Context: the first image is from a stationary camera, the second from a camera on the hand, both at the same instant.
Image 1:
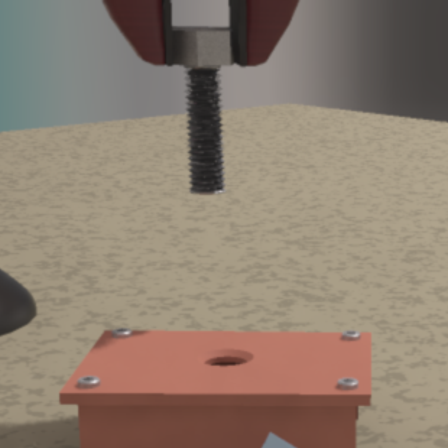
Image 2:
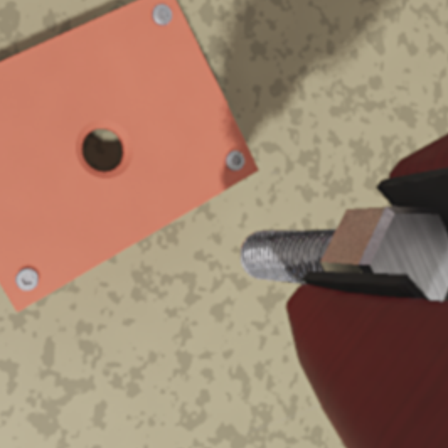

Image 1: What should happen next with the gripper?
Tilt the grasped screw's back end 2 degrees toward the camera, pivoting on its tip. Shift the grasped screw 0.34 cm right and 3.39 cm toward the camera. Then guide it straight in.
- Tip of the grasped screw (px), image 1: (207, 192)
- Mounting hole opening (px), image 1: (225, 357)
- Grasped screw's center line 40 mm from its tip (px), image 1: (201, 39)
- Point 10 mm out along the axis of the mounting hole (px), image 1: (224, 319)
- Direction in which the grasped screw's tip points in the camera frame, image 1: [-0.02, 0.97, 0.26]
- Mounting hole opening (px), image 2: (104, 149)
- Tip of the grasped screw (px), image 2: (260, 254)
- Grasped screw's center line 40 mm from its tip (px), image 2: (399, 262)
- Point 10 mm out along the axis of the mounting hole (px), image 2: (115, 142)
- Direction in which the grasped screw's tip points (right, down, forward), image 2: [-0.39, -0.04, 0.92]
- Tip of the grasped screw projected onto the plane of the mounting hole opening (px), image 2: (194, 253)
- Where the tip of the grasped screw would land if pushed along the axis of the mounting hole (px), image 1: (211, 320)
